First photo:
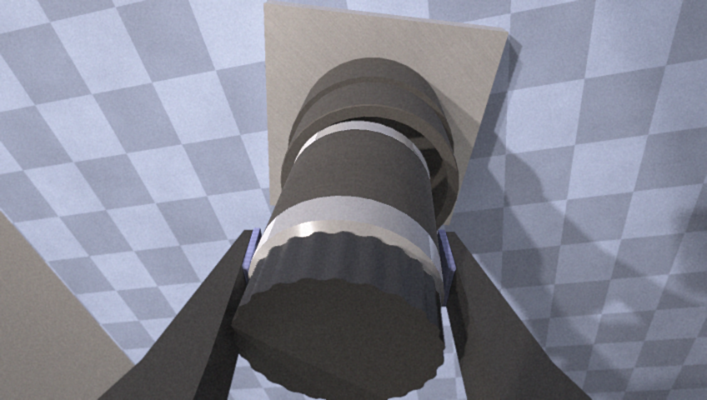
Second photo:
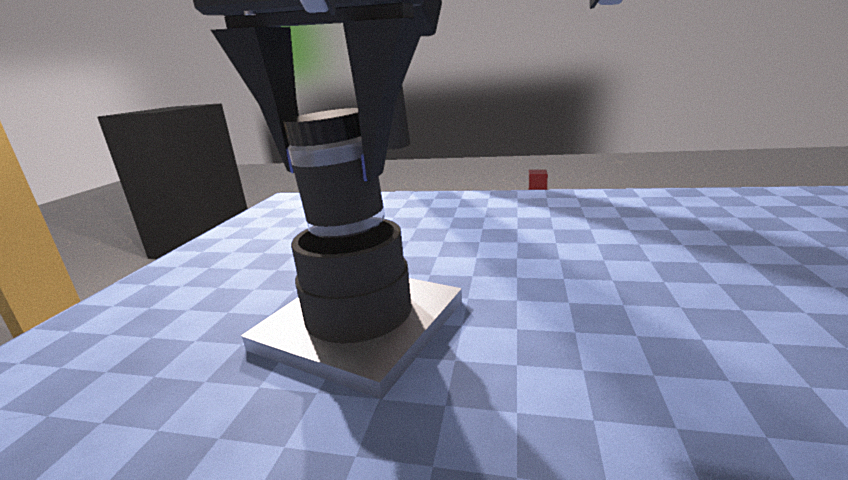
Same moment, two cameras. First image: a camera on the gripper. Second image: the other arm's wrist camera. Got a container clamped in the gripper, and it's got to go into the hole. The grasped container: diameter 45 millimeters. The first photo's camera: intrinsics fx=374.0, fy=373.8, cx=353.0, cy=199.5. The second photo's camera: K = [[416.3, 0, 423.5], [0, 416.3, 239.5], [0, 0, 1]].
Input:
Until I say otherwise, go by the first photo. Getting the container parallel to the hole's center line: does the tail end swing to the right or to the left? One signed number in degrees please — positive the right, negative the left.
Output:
+2
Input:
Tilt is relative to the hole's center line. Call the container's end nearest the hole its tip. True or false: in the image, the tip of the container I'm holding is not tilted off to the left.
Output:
True
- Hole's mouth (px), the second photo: [346, 234]
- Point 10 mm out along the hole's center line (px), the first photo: [367, 206]
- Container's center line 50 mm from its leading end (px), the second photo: [329, 137]
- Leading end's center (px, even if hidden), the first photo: [360, 181]
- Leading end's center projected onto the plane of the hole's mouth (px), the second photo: [348, 230]
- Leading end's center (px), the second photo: [347, 223]
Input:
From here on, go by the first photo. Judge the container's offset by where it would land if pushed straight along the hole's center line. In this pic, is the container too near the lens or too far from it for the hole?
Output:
Too near
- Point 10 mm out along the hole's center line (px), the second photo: [344, 218]
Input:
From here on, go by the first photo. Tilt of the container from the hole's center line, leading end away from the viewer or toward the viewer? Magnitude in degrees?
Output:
Toward, 2 degrees
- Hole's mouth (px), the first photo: [368, 190]
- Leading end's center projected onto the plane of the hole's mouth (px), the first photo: [361, 175]
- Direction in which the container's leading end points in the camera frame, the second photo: [0.12, 0.91, 0.40]
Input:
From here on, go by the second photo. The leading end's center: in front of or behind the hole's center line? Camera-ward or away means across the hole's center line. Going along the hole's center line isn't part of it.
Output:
Behind
